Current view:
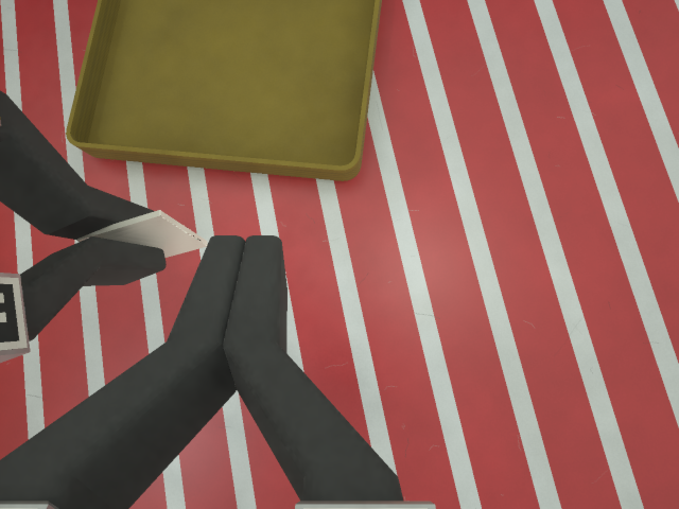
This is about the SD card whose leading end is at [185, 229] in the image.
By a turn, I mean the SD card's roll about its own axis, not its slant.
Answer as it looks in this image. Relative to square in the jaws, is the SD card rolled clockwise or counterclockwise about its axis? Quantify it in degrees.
clockwise, 15.3°
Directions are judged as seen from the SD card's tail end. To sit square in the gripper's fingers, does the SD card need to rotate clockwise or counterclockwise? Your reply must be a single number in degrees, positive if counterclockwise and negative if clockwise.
-15.3
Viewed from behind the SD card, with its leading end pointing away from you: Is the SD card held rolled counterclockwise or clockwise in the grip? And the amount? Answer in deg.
counterclockwise, 15.3°
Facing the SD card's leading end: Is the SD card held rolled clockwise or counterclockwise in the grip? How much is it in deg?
clockwise, 15.3°
